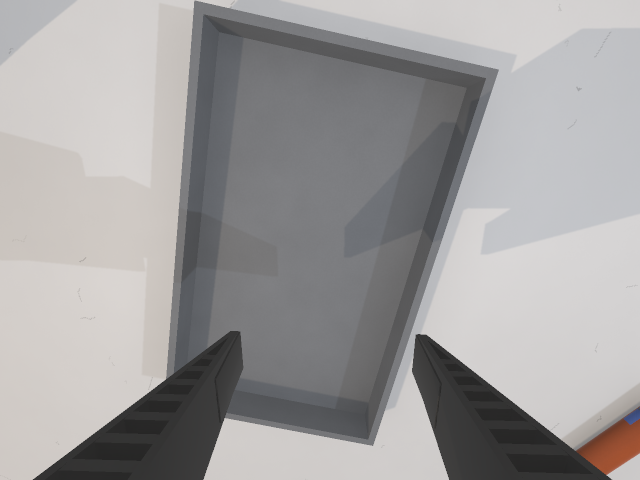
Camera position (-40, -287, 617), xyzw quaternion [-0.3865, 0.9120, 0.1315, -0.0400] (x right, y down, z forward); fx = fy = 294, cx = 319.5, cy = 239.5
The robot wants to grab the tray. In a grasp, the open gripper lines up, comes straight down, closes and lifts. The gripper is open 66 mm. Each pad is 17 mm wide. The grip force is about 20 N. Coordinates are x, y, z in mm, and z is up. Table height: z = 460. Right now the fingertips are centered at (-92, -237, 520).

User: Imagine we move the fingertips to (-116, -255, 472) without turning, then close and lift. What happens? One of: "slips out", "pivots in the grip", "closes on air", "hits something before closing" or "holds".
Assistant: holds

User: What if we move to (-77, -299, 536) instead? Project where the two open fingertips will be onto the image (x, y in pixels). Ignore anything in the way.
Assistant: (333, 226) and (574, 227)

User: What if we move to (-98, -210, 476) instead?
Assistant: (241, 335) and (360, 337)

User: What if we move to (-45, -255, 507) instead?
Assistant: (191, 227) and (361, 228)

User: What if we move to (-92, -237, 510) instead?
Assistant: (248, 335) and (406, 337)
